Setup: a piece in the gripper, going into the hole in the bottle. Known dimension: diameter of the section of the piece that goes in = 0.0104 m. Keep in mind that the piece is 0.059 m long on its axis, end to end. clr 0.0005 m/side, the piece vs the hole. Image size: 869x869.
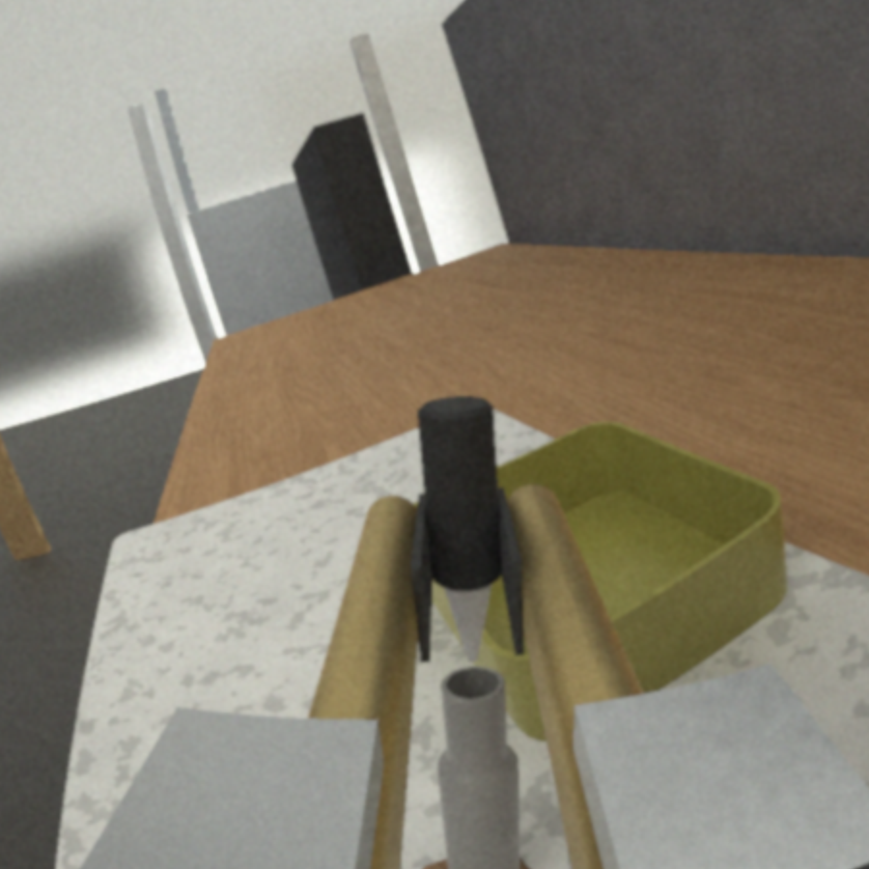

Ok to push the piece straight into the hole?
Yes. It's lined up and straight, so slide it straight in.
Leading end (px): (472, 659)
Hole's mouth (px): (472, 683)
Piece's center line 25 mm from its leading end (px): (466, 563)
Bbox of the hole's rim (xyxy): [446, 668, 498, 698]
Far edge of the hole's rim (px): (471, 668)
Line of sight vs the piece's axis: 54°
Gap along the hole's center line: 7.0 mm
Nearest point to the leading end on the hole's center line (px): (471, 659)
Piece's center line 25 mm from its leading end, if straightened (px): (466, 563)
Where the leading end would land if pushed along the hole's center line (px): (474, 683)
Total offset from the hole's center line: 0.3 mm
